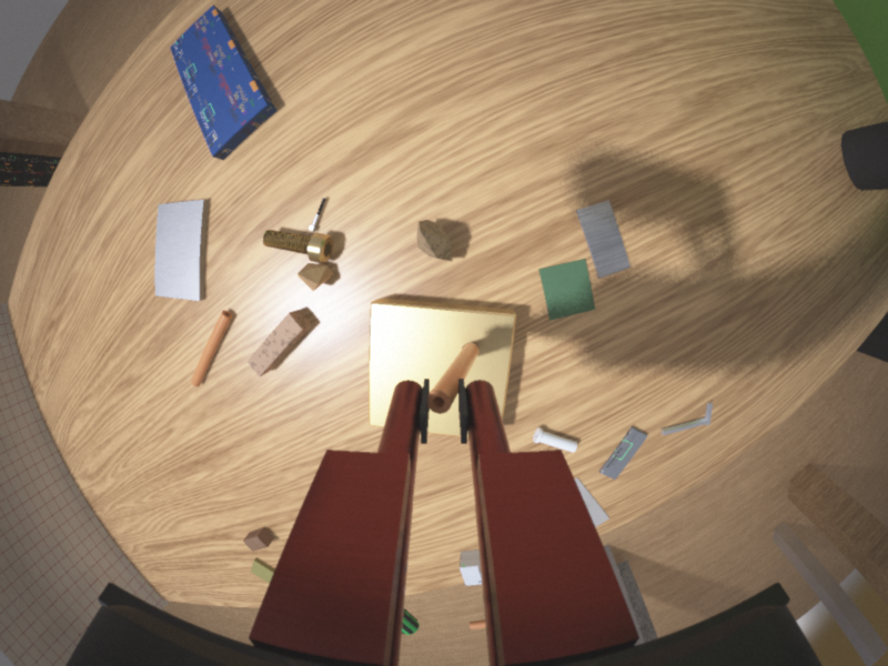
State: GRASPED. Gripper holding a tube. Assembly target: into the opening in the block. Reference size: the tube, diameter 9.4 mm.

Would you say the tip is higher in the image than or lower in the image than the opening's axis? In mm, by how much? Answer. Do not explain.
Higher, 1 mm
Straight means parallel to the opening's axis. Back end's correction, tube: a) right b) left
a
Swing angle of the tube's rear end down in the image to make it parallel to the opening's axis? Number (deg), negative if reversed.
1
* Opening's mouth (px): [470, 351]
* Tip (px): [470, 351]
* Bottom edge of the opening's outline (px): [469, 359]
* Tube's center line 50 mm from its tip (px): [453, 379]
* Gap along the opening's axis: 2 mm
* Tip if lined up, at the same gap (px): [469, 352]
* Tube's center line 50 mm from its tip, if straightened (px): [468, 381]
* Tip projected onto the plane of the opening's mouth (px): [470, 350]
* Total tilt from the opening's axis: 8 degrees
